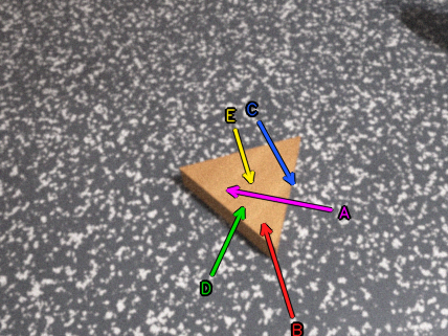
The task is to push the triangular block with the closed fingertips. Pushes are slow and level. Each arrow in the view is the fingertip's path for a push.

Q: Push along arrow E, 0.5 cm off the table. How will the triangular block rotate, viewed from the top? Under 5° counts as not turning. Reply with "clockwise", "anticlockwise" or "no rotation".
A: no rotation
